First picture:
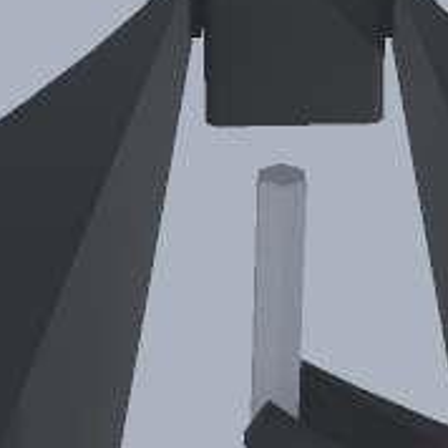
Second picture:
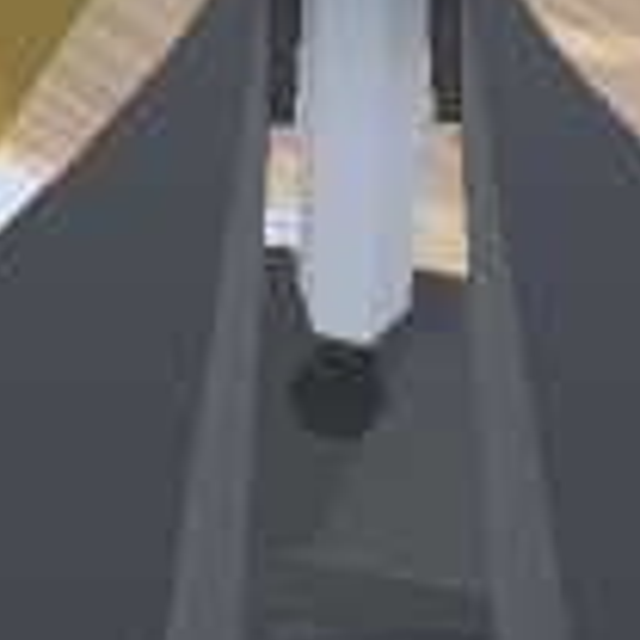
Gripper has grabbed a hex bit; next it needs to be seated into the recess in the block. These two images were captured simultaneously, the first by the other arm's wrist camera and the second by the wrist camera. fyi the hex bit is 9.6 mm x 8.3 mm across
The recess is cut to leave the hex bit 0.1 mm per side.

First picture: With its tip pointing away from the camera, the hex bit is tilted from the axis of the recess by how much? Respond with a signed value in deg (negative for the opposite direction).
1
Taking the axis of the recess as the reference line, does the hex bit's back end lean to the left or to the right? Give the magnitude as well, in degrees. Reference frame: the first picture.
2° left
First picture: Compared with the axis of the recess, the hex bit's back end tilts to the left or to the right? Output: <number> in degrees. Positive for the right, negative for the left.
-2
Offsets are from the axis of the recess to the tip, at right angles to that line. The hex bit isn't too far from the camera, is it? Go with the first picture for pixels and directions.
No, it isn't.
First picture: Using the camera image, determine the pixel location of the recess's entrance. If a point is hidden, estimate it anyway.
(286, 80)
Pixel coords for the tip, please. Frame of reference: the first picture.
(282, 174)
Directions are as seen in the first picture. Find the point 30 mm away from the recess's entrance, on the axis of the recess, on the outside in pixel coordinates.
(287, 237)
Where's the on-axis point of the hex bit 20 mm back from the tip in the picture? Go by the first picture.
(278, 278)
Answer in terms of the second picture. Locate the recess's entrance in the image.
(339, 392)
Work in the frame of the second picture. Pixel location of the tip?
(353, 298)
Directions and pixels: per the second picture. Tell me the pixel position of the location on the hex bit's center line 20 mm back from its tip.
(357, 172)
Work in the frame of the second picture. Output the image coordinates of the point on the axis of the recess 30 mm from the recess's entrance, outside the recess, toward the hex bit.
(335, 230)
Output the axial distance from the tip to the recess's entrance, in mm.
17.0
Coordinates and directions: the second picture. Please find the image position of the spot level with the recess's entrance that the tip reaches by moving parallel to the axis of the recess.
(355, 385)
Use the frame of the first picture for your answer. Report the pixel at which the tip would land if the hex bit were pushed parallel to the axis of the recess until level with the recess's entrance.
(281, 83)
